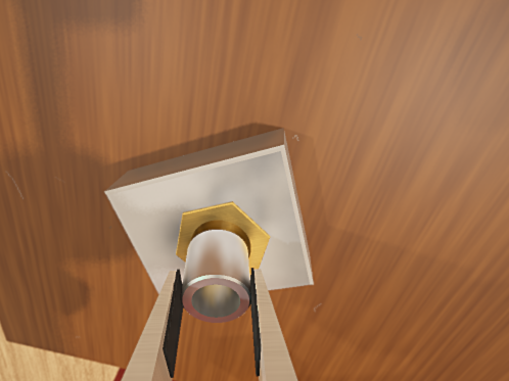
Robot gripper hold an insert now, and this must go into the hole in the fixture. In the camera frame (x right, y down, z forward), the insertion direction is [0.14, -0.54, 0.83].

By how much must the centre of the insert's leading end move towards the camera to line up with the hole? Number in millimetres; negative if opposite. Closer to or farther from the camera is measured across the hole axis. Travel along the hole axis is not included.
-3

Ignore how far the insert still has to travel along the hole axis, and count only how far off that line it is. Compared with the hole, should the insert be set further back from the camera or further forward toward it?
Further back

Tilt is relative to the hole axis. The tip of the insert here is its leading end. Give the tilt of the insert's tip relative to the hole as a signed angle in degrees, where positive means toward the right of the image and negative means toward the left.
-9°

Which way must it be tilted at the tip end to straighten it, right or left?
right

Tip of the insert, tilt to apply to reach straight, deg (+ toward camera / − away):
-4°

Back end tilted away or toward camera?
away
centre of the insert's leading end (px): (217, 254)
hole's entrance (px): (220, 246)
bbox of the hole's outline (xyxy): [190, 220, 250, 271]
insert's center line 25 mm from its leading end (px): (216, 300)
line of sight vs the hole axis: 35°
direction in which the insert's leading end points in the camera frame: [0.00, -0.63, 0.78]
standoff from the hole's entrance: 9 mm
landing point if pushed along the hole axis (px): (221, 241)
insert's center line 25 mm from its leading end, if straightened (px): (205, 295)
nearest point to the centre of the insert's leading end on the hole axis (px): (217, 259)
